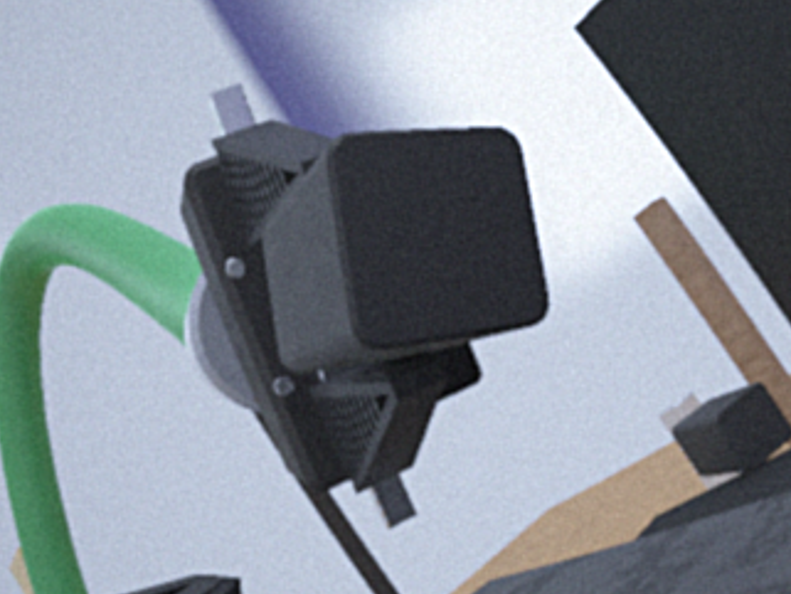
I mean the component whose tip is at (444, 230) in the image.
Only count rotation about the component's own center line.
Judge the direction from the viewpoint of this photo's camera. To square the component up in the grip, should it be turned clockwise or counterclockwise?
Counterclockwise

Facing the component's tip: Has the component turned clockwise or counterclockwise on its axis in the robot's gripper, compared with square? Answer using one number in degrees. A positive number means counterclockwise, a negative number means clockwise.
-14

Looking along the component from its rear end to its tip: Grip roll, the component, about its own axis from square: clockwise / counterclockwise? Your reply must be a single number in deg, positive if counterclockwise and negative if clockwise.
14

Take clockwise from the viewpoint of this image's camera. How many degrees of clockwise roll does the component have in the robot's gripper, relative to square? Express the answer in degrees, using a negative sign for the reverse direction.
14
